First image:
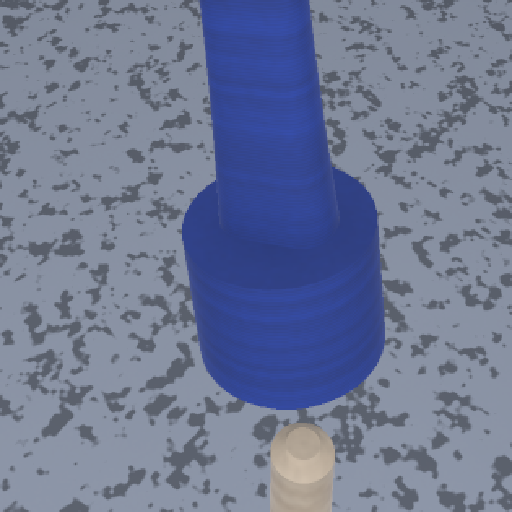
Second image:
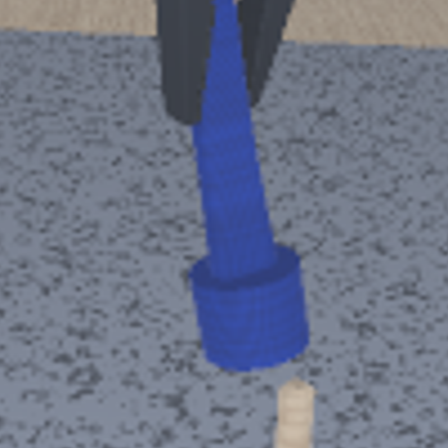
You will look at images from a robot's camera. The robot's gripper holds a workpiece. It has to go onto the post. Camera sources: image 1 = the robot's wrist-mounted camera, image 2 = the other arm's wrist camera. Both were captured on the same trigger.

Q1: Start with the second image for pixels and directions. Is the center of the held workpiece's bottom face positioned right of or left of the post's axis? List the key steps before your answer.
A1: Lower end at (256, 345), post at (297, 383)
Gap along the axis ≈ 3.6 mm
Pushed straight on, it lands at (256, 366)
Its miss has a component of 42.3 px left
Scale that way ≈ 6.61 px/mm
Offset = 42.3 / 6.61 = 6.4 mm
So: left

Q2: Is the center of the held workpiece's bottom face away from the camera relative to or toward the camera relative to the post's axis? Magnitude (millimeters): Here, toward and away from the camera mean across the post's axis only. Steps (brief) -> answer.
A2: The second image: lower end at (256, 345), post at (297, 383)
The first image: lower end at (292, 336), post at (303, 443)
Let g be the gap along the axis, d the offset away from the second image's camera, and s the offset to the right in the second image
s ≈ -6.4 mm
In the second image it looks 5.3 mm out along the axis: 0.86 g + 0.51 d + 0.01 s = 5.3
In the first image it looks -1.3 mm across the axis (right is positive): 0.71 d + 0.7 s = -1.3
Solving: g = 3.6 mm, d = 4.5 mm
So: away, 4.5 mm

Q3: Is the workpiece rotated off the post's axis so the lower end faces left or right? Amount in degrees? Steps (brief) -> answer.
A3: Lower end at (256, 345)
30 mm back along its center line: (225, 149)
If it were straight, that would be at (265, 151)
The difference has a component of 40.3 px left
At about 7.36 px/mm, that's 40.3 / 7.36 = 5.5 mm
Its upper end leans asin(5.5 / 30) = 11° that way, so its lower end points right
So: right, 11 degrees

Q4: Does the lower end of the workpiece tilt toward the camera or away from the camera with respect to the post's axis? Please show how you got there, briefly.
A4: If it were straight, the workpiece would be seen about 61° from end-on
It's seen about 63° from end-on
Its upper end leans 63 - 61 = 2° away from the camera, so its lower end points toward the camera
So: toward
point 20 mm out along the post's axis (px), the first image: (309, 288)
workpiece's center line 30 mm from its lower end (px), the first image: (258, 42)
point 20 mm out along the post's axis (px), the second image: (305, 260)
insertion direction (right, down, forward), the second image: [-0.07, 0.81, 0.59]
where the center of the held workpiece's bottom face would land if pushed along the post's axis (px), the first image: (291, 361)
